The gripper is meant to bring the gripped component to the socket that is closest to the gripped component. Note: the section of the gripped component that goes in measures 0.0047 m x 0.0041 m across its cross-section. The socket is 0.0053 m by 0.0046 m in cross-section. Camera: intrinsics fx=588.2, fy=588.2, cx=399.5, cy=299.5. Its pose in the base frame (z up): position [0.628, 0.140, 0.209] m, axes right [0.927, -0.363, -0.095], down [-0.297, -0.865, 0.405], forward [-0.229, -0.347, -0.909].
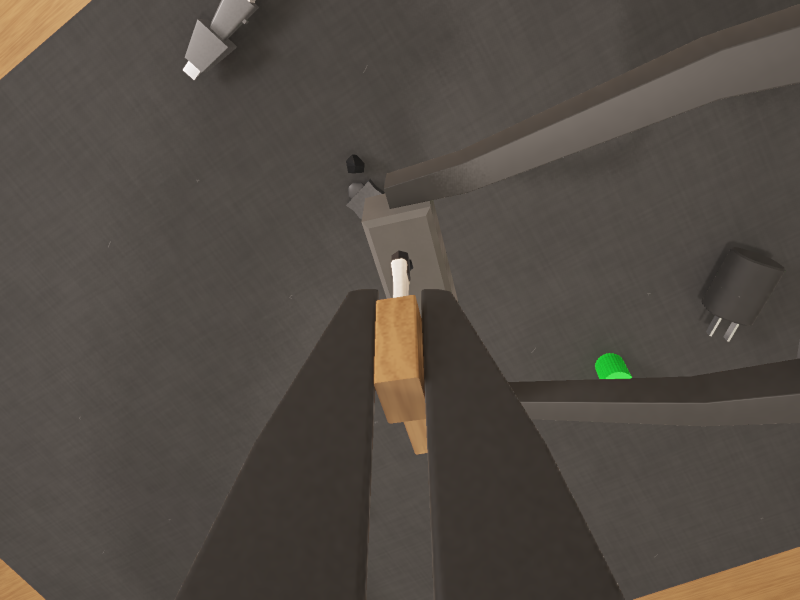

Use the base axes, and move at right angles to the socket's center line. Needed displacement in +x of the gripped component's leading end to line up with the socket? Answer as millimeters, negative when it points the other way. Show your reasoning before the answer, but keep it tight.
Move right ≈ 0.9 mm, along [0.92, -0.39, -0.08]
Move away from the camera ≈ 9.3 mm, along [-0.40, -0.90, -0.19]
x: 0.9 × 0.92 + 9.3 × -0.4 = -2.9 mm
=> -2.9

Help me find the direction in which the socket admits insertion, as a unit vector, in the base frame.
[0.00, 0.20, -0.98]

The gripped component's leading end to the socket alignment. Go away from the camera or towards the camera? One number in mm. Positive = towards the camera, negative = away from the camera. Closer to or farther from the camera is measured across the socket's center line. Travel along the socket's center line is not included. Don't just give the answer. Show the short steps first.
Leading end at (400, 257), socket at (403, 265)
Gap along the axis ≈ 11.3 mm
Pushed straight in, it lands at (401, 235)
Its miss has a component of 30.5 px towards the camera
Scale that way ≈ 3.26 px/mm
Offset = 30.5 / 3.26 = 9.4 mm
=> -9.4

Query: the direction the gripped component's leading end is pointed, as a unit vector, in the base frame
[0.03, 0.35, -0.94]

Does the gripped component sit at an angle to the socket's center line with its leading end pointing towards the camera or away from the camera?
towards

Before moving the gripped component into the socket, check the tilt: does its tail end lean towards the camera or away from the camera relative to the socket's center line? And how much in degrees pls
9 degrees away

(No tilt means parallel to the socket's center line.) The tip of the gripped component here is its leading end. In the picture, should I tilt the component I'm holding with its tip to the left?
No

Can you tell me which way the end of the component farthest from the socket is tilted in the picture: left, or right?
Right

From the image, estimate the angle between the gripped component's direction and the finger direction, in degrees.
4

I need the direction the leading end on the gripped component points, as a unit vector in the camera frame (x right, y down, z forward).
[-0.01, -0.69, 0.73]

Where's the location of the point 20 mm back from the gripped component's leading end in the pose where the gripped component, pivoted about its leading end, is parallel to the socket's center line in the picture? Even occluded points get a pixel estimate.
(398, 304)

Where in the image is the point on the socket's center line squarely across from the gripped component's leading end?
(403, 289)
